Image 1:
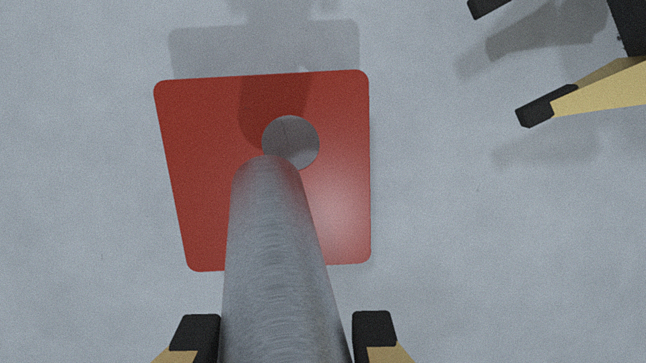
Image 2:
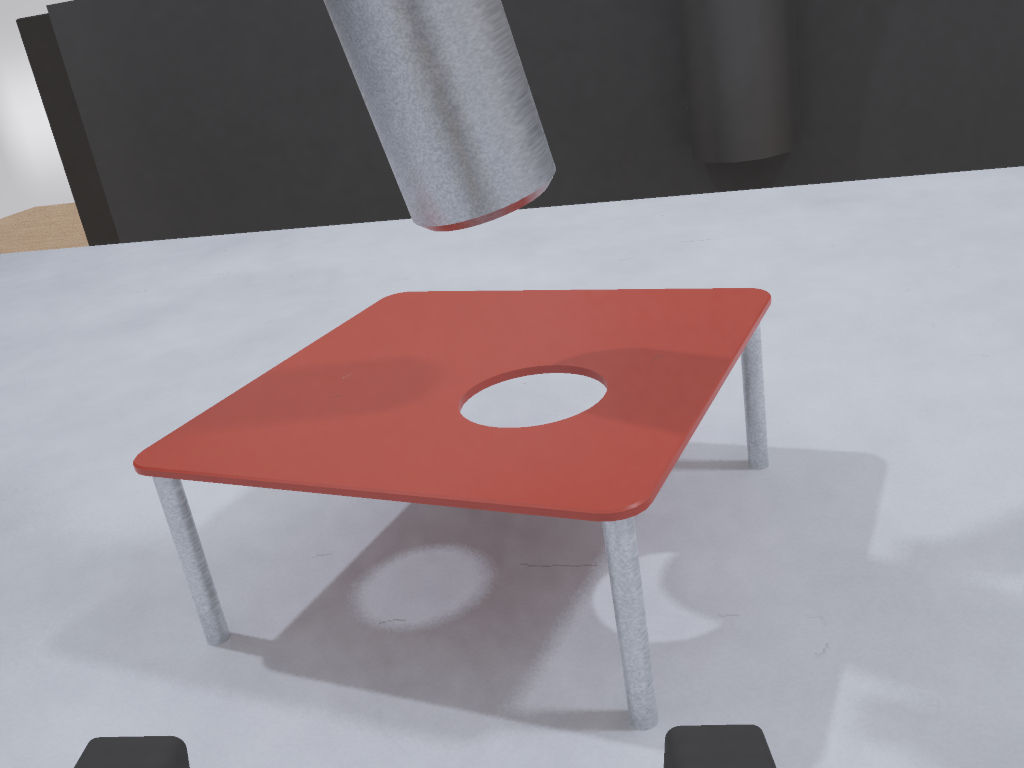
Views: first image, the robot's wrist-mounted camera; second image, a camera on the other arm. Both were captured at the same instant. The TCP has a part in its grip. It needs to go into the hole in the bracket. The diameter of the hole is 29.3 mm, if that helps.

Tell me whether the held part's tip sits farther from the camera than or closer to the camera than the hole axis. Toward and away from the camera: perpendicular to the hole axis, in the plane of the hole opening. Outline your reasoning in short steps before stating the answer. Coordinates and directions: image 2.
Image 2: tip at (486,202), hole at (532,394)
Image 1: tip at (267,185), hole at (290,144)
Let g be the gap along the axis, d the offset away from image 2's camera, and s the offset to the right in image 2
s ≈ -2.7 mm
In image 2 it looks 37.6 mm out along the axis: 0.92 g + 0.39 d = 37.6
In image 1 it looks -5.6 mm across the axis (right is positive): -0.71 d - 0.71 s = -5.6
Solving: g = 36.4 mm, d = 10.6 mm
Answer: Farther

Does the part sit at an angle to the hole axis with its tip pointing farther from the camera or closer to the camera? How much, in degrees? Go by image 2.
Farther, 4°

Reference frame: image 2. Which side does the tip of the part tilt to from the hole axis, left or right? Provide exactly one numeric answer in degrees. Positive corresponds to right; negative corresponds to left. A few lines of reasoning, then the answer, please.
Tip at (486,202)
30 mm back along its center line: (430,47)
If it were straight, that would be at (459,38)
The difference has a component of 30.5 px left
At about 5.59 px/mm, that's 30.5 / 5.59 = 5.5 mm
Its tail end leans asin(5.5 / 30) = 11° that way, so its tip points right
Answer: +11
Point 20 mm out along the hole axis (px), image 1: (287,155)
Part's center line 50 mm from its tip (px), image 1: (274,260)
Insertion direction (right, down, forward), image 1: [-0.02, -0.33, 0.94]
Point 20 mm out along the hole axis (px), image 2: (517,297)
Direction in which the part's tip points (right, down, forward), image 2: [0.32, 0.84, 0.43]
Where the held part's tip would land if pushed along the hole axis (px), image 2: (515,376)
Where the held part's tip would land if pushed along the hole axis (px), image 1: (275,159)

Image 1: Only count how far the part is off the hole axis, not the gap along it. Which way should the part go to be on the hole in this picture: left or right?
right

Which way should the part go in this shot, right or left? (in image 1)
It should go right.

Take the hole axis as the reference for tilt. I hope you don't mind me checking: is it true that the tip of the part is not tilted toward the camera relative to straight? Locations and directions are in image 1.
No

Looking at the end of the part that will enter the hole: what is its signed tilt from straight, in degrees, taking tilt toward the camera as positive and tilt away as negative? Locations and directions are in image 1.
4°
